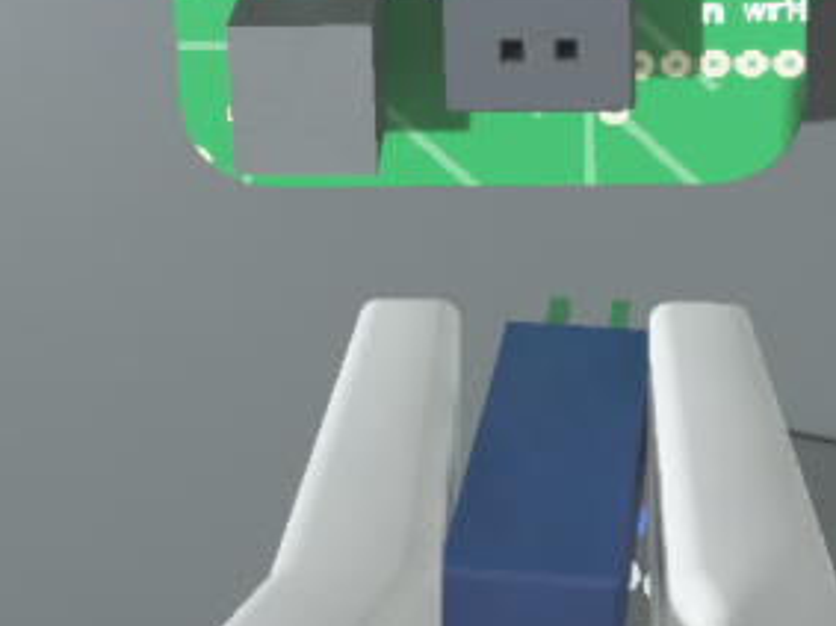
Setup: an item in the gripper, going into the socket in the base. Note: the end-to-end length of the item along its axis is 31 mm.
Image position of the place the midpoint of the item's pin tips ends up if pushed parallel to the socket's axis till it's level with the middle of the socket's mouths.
(587, 165)
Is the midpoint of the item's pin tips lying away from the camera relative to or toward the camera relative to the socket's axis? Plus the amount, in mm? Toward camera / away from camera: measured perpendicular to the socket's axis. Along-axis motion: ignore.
Away, 8 mm
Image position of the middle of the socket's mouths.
(540, 51)
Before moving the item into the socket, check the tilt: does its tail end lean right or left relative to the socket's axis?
Left
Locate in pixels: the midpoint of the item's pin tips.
(591, 307)
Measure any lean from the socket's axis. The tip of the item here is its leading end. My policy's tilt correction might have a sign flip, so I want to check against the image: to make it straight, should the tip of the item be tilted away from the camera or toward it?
The tip should be tilted toward the camera.
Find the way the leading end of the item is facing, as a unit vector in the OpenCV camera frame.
[0.13, -0.21, 0.97]
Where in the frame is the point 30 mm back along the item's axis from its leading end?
(530, 615)
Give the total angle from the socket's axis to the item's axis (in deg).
7 degrees
